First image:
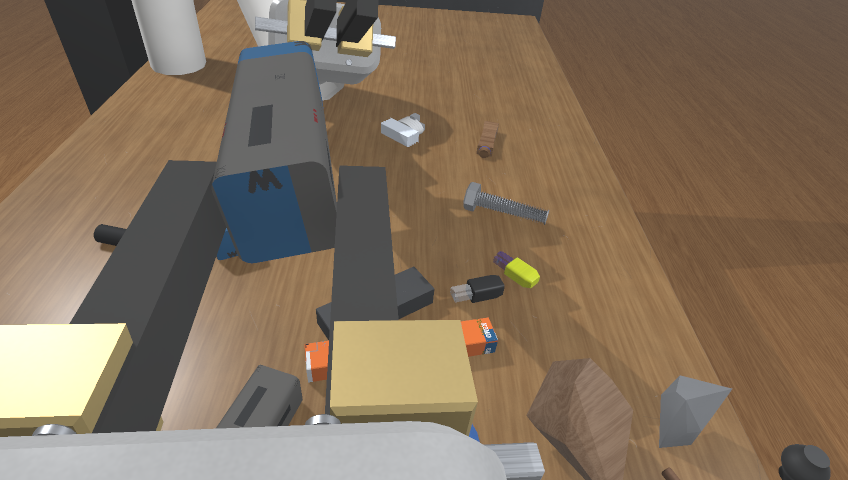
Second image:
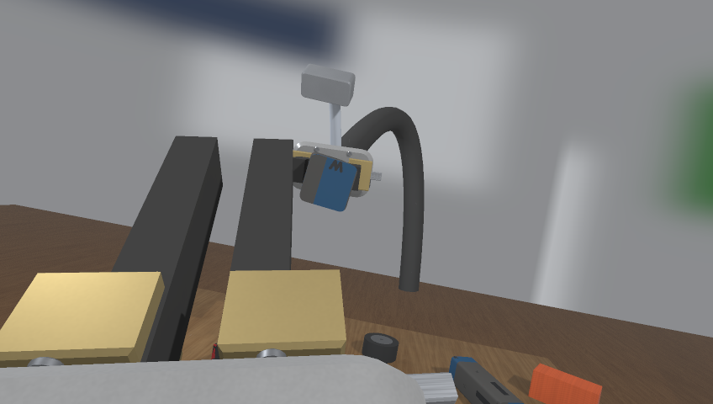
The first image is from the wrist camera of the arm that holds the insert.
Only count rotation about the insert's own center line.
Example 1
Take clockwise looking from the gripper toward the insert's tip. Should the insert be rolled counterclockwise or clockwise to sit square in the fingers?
clockwise

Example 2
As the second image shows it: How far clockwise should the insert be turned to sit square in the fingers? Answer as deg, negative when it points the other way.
-10

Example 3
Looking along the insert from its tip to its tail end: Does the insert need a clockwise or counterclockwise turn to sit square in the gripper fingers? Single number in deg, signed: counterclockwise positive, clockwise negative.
10

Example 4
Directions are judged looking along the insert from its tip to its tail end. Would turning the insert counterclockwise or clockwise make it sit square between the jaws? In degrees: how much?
10 degrees counterclockwise
